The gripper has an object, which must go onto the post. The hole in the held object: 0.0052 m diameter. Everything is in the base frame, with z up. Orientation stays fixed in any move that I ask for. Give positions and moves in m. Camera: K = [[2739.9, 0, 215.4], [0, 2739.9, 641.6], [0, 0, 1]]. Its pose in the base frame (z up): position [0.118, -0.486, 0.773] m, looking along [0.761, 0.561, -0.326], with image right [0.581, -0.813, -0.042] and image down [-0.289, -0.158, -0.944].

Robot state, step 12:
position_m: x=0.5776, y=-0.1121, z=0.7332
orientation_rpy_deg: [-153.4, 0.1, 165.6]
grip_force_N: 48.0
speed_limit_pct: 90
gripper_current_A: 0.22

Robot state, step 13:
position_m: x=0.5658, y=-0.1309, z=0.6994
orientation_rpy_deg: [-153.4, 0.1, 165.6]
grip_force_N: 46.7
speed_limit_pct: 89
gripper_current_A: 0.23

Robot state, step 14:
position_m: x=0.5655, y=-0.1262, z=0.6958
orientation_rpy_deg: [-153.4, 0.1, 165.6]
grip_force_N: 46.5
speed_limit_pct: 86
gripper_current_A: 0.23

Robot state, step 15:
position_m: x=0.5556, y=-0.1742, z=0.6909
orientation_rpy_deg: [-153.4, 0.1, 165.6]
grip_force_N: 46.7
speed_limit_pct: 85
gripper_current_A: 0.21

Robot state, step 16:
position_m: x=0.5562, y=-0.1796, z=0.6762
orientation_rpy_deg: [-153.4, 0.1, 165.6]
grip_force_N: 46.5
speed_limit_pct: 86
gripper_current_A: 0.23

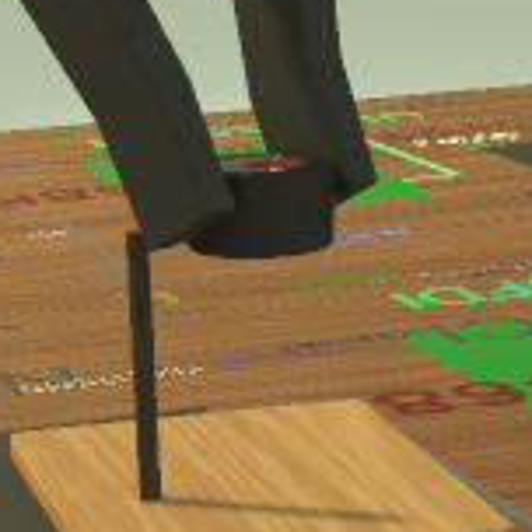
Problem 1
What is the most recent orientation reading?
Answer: [-153.4, 0.1, 165.6]
